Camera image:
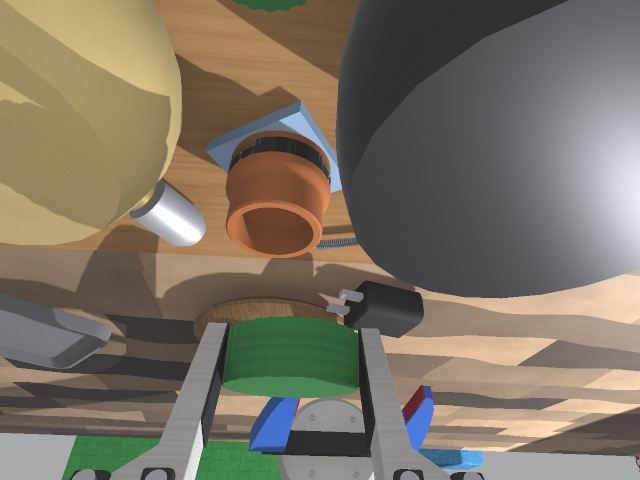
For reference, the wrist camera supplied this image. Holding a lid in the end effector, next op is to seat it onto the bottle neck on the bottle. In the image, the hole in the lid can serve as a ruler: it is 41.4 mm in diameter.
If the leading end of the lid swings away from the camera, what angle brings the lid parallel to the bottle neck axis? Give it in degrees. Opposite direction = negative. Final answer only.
+7
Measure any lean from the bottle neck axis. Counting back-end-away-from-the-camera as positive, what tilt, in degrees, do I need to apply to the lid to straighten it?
-7 degrees
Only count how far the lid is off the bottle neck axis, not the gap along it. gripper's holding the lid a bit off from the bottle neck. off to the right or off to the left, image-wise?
to the right
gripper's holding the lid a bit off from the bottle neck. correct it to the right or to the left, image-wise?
to the left
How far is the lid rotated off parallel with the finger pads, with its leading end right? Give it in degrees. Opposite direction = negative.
0
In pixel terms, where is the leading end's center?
(294, 336)
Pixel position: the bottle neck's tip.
(274, 232)
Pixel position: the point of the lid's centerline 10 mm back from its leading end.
(292, 365)
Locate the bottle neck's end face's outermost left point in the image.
(227, 228)
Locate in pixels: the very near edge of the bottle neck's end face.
(275, 202)
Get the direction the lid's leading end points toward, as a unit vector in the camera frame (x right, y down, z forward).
[0.01, -0.88, 0.47]
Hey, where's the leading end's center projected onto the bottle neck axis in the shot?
(262, 334)
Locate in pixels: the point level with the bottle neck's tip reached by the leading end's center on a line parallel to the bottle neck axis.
(301, 235)
